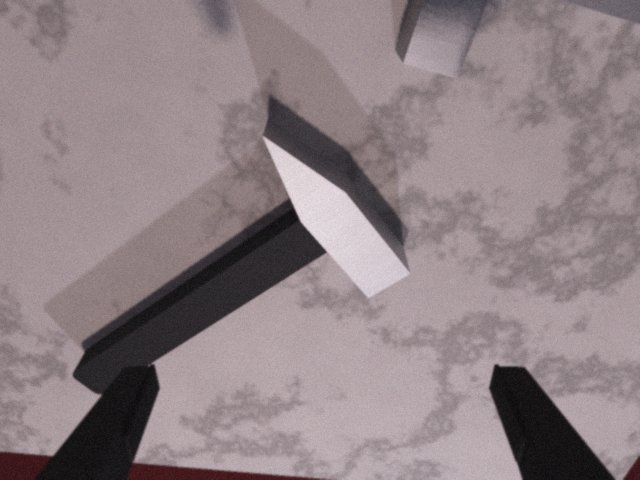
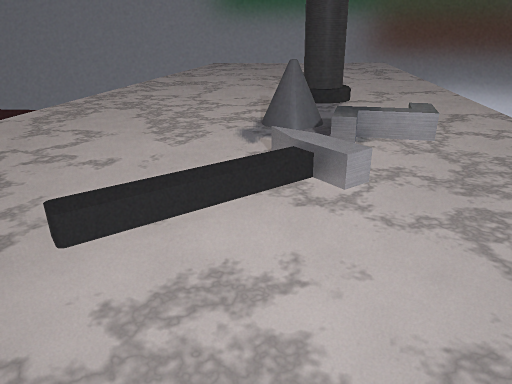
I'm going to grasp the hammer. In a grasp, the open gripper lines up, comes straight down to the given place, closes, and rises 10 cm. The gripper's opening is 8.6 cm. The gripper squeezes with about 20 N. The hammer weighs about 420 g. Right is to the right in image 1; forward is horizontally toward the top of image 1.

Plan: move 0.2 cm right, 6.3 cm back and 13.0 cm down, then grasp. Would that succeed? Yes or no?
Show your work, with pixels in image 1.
Open fingertips: (248, 281) and (407, 281)
Their height above the table: 0.8 cm
Way in: a finger hits the hammer at (243, 286).
Answer: No
